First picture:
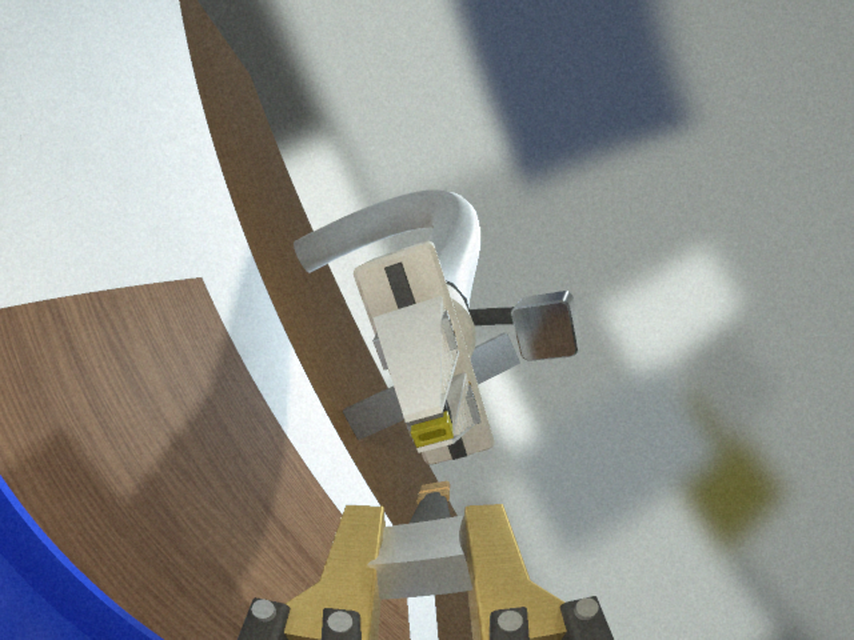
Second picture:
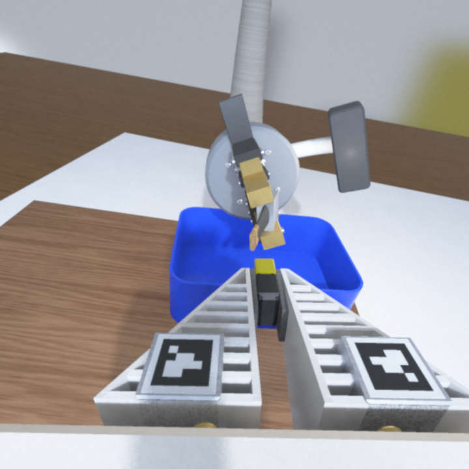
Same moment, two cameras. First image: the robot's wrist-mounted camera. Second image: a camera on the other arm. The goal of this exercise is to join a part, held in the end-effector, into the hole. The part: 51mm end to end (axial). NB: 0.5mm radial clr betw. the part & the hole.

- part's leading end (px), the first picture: [435, 485]
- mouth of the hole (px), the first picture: [432, 435]
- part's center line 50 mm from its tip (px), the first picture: [420, 576]
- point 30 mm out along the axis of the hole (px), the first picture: [432, 484]
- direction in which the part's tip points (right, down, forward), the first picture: [0.08, 0.03, 1.00]
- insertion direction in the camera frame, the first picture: [0.01, -0.24, 0.97]
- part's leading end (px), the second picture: [251, 242]
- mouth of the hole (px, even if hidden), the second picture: [263, 273]
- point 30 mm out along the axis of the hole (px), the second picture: [258, 239]
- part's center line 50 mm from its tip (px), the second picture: [270, 205]
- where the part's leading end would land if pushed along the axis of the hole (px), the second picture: [254, 273]
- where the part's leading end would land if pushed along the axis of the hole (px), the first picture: [434, 443]
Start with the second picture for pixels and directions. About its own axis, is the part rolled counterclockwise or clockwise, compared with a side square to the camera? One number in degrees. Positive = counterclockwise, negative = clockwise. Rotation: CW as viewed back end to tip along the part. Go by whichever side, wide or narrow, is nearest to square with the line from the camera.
-25
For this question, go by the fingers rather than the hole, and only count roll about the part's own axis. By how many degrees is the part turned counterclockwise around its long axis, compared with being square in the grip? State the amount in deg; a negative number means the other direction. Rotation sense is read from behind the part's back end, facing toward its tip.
13
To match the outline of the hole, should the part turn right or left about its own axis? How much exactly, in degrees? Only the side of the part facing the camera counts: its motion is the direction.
right, 5°
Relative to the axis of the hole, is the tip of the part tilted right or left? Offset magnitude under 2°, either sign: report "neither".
left
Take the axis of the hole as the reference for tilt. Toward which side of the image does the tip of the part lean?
Left
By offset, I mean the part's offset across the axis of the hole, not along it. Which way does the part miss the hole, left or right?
left
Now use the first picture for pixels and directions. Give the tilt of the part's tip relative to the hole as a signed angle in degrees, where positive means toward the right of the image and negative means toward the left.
+4°
